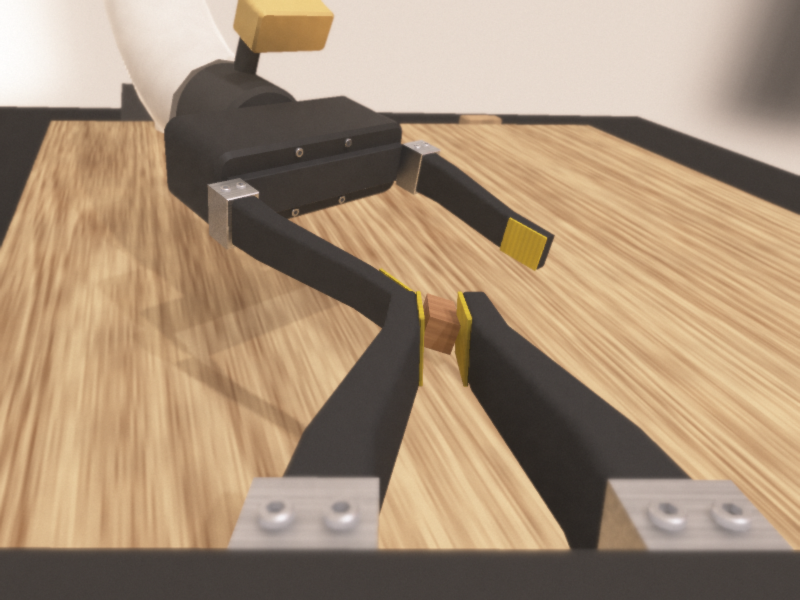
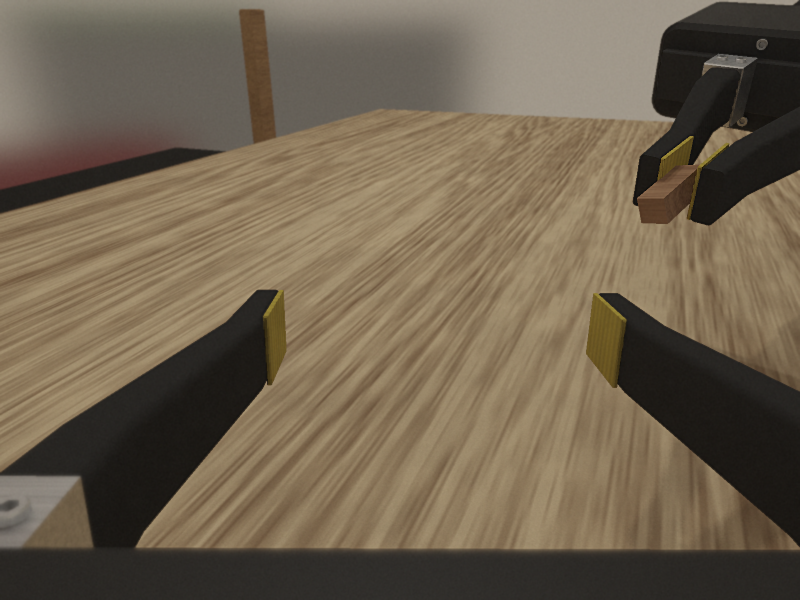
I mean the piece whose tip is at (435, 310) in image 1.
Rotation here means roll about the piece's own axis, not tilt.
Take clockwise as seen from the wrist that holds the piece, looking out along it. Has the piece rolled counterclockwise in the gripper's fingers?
no
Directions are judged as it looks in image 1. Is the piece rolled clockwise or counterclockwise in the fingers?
clockwise
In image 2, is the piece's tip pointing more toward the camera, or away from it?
toward
